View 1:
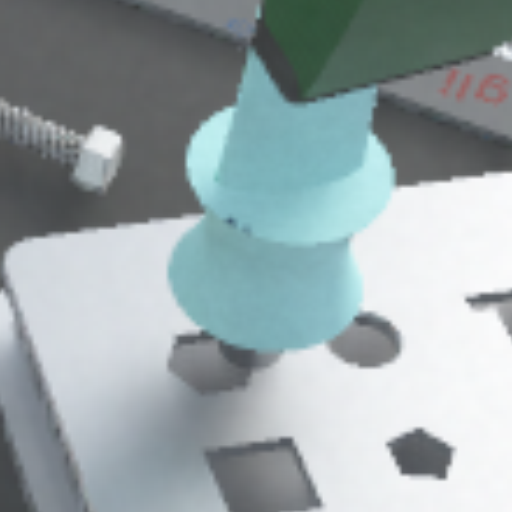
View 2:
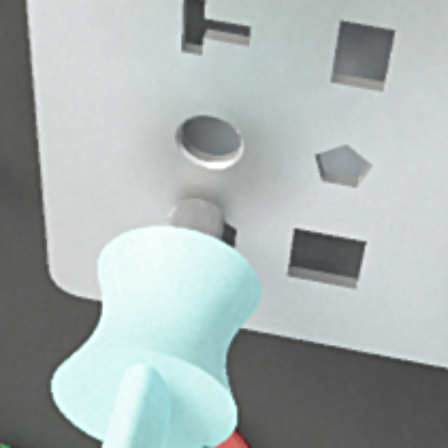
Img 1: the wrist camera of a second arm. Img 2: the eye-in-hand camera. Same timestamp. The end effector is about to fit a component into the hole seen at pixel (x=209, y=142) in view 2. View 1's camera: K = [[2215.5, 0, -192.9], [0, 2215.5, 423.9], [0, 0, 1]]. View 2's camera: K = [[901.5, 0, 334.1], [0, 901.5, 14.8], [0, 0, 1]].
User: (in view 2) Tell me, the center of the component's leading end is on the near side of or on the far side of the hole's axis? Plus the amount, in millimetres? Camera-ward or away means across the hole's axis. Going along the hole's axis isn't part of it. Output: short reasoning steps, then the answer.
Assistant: View 2: tip at (198, 216), hole at (209, 142)
View 1: tip at (250, 345), hole at (362, 338)
Let g be the gap along the axis, d the offset away from view 2's camera, and s the offset to the right in view 2
s ≈ 1.7 mm
In view 2 it looks 8.7 mm out along the axis: 0.7 g + 0.71 d - 0.01 s = 8.7
In view 1 it looks -3.4 mm out along the axis: 0.71 g - 0.25 d - 0.66 s = -3.4
Solving: g = 0.8 mm, d = 11.5 mm
=> 11.5 mm to the far side
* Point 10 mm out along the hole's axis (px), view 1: (383, 266)
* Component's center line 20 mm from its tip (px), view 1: (282, 202)
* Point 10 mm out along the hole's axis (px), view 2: (185, 206)
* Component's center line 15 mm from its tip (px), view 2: (167, 323)
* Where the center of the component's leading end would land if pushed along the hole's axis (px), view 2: (199, 212)
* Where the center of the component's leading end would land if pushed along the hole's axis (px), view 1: (249, 350)
